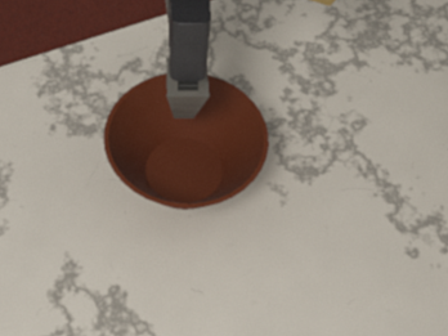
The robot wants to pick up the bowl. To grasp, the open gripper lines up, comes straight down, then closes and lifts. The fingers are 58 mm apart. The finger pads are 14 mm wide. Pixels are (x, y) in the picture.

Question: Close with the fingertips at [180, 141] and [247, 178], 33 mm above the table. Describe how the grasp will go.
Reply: A finger hits the bowl on the way in.
